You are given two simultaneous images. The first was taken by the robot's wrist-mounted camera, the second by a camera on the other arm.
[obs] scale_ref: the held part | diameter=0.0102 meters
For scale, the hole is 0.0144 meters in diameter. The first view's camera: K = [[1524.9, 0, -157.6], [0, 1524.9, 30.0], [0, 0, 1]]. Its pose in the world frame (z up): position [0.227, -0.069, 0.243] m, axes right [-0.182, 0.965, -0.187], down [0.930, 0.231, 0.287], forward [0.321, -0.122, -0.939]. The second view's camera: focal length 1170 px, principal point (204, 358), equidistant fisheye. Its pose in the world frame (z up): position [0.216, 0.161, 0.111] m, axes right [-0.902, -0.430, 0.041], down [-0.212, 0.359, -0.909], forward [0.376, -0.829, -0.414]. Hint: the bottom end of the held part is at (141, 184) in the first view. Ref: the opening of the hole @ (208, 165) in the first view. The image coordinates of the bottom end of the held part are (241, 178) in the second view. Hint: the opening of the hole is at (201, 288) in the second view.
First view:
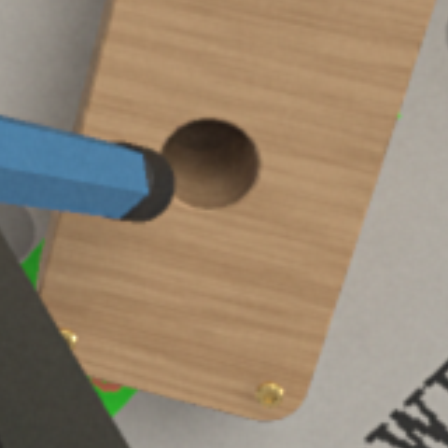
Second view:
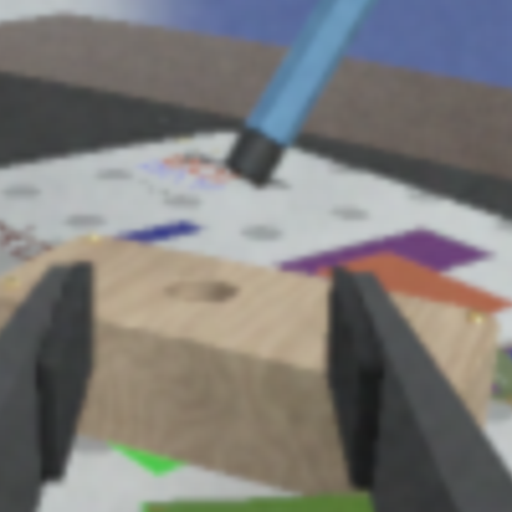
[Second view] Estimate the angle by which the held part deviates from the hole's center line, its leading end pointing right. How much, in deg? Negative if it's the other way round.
-28

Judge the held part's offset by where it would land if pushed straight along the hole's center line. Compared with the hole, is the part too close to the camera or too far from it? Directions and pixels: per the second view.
Too far

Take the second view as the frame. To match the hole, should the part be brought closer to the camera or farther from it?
Closer

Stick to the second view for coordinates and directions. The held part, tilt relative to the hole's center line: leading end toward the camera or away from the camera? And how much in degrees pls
Toward, 19°

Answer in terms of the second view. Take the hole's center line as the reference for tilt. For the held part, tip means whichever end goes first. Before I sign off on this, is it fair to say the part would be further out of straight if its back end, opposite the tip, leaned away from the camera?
Yes
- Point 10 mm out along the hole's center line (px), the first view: (211, 191)
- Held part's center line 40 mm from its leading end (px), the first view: (12, 160)
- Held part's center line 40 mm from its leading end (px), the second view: (341, 13)
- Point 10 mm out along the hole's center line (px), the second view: (203, 242)
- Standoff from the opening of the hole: 21 mm
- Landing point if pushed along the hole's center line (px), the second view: (236, 275)
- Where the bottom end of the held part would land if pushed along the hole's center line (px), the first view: (141, 130)

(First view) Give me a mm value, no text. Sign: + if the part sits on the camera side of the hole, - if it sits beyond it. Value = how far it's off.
6

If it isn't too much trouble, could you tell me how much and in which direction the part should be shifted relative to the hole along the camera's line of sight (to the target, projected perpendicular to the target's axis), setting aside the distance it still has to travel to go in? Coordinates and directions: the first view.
6 mm away from the camera
